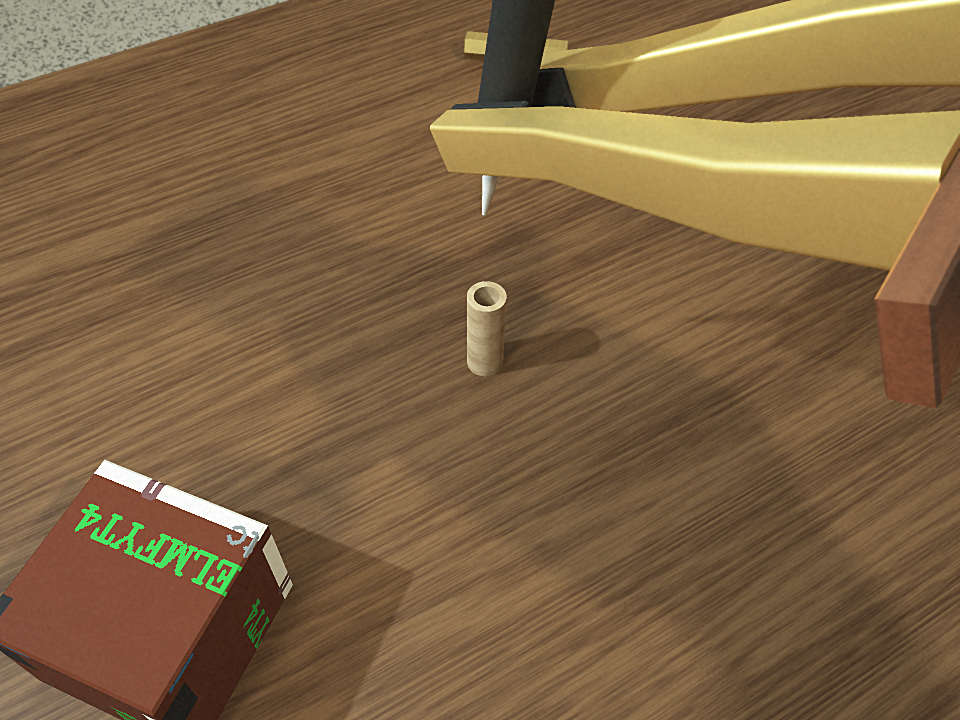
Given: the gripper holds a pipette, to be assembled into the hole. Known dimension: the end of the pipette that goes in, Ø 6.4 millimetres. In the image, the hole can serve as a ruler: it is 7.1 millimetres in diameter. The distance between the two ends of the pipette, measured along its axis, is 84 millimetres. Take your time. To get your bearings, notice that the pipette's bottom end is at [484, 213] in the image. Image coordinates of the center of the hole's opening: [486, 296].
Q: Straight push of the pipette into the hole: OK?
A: No. Tilt the pipette's tail end 6° left and 8° farther from the camera, pivoting on its tip. Shift the pipette 1.0 mm right. Then guide it straight in.
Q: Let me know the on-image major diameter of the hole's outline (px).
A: 26 px
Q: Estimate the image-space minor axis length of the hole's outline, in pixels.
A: 20 px
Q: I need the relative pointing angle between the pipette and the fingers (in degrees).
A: 55°
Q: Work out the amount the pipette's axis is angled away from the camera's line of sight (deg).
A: 38°
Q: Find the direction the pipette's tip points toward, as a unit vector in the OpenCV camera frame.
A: [-0.10, 0.47, 0.88]
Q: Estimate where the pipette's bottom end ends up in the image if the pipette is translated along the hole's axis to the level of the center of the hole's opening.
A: [482, 296]
